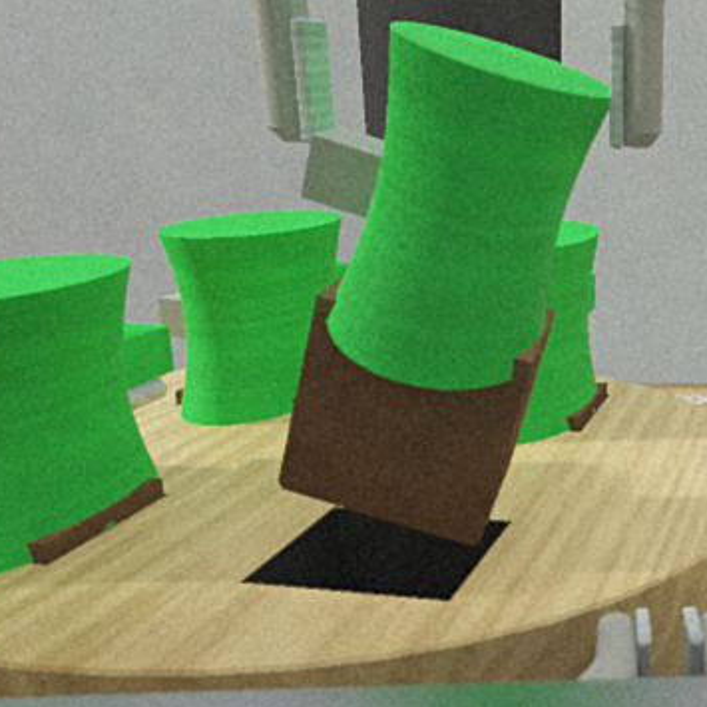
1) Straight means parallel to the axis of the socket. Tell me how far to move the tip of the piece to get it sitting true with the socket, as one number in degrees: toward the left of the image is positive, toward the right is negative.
-15°

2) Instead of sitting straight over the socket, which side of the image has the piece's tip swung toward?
Left

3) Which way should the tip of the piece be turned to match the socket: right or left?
Right

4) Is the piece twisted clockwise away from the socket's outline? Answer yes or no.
No

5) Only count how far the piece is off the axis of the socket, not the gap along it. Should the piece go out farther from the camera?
No

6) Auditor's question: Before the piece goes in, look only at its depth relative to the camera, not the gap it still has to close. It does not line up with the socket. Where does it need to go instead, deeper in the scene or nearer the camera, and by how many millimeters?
Nearer the camera, 7.0 mm

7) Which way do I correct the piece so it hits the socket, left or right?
left

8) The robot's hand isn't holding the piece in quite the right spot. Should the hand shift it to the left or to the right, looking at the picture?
It should shift it to the left.

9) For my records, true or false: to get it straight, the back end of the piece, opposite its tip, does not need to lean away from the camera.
False
